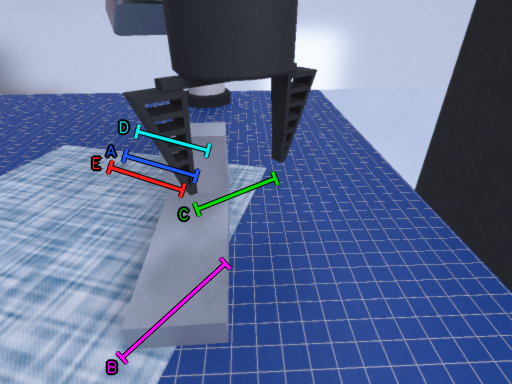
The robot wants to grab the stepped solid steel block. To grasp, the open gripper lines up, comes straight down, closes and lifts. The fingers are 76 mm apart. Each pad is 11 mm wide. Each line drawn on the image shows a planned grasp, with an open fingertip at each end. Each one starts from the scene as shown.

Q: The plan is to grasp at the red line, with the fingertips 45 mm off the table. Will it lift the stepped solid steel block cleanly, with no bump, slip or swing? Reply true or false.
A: false

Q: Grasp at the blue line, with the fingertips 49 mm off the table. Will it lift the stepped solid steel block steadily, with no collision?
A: No

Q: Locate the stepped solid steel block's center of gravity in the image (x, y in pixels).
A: (194, 204)
